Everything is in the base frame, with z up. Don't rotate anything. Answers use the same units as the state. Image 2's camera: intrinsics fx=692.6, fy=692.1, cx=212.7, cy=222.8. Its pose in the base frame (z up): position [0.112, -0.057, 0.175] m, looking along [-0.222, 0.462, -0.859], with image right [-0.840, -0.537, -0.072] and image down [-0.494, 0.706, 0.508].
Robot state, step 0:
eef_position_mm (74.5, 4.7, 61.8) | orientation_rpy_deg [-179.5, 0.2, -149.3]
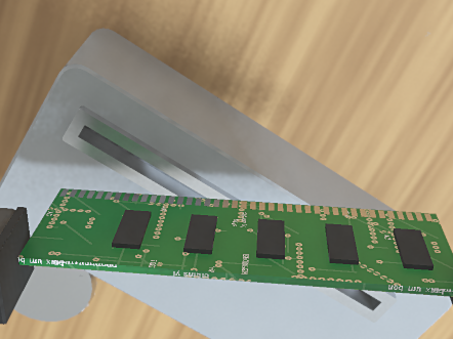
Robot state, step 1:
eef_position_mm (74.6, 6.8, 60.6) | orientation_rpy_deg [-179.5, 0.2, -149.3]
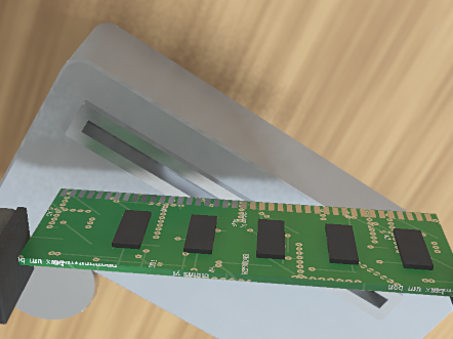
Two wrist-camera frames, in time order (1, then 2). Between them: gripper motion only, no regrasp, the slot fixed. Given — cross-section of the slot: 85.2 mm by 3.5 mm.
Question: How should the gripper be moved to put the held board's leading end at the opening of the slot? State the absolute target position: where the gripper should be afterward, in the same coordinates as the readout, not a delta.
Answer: (70.7, 14.1, 53.8)
